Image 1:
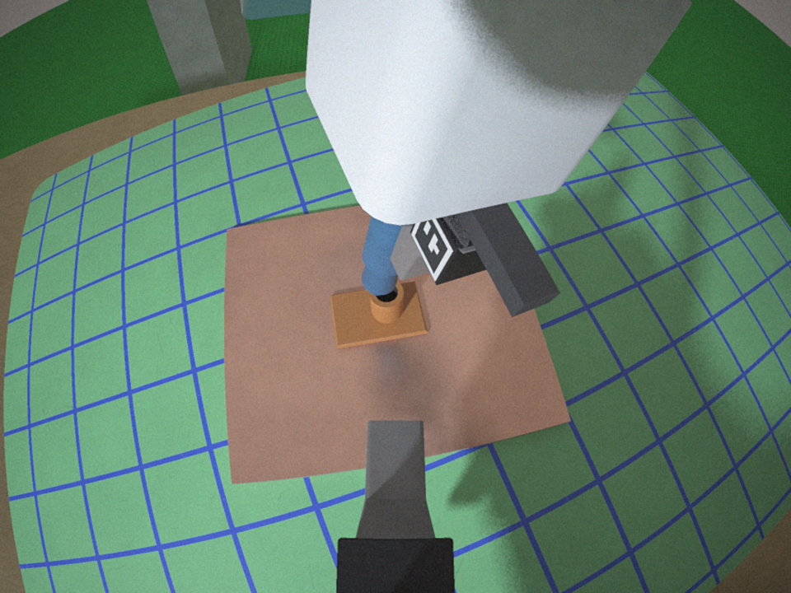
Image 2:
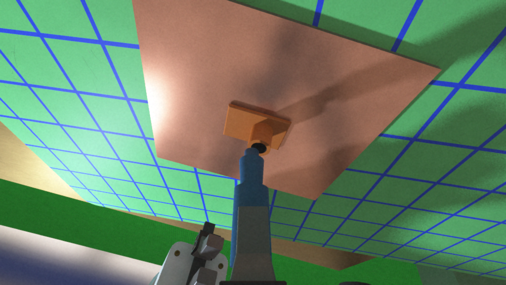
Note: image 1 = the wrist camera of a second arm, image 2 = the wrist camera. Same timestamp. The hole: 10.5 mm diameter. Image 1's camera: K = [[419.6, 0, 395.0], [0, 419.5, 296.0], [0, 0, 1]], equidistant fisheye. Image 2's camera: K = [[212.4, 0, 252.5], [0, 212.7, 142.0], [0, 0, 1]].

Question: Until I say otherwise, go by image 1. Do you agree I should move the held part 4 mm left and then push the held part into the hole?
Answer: Not yet. That move goes the wrong way. Tilt the held part's rear end 11° left and 3° to the far side, pivoting on its tip. Move the held part 4 mm right. Then slide it straight in.
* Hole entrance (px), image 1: (386, 292)
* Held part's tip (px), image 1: (376, 286)
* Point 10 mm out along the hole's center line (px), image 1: (386, 281)
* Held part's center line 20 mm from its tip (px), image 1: (384, 264)
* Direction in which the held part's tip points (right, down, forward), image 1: [-0.19, 0.43, 0.88]
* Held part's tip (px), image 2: (251, 151)
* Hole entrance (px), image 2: (258, 148)
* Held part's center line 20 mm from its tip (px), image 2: (251, 179)
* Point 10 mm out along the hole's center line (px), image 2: (256, 159)
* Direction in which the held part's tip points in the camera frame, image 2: [0.00, -0.79, 0.61]
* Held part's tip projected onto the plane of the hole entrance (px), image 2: (252, 145)
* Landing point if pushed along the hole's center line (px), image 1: (377, 292)
